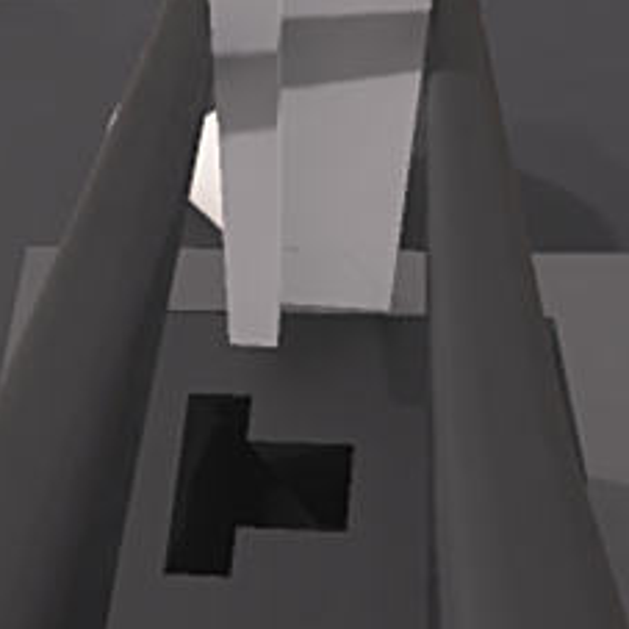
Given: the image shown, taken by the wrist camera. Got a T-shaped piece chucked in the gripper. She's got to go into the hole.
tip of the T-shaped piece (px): (313, 277)
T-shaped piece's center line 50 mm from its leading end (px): (324, 27)
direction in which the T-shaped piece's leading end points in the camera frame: [-0.06, 0.59, 0.81]
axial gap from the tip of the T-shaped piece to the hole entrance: 5.2 mm
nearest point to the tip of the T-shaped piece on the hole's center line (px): (251, 472)
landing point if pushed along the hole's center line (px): (322, 294)
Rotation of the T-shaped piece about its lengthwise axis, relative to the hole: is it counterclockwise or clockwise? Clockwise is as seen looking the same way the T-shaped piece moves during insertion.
counterclockwise
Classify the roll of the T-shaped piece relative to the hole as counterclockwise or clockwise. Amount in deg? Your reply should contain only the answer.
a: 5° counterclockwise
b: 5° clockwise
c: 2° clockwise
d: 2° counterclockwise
d
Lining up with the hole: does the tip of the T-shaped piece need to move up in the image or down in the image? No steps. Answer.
down
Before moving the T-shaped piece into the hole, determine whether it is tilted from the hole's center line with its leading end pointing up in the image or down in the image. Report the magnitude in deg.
down, 4°
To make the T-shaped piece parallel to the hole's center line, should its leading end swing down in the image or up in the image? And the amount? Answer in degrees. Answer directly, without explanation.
up, 4°
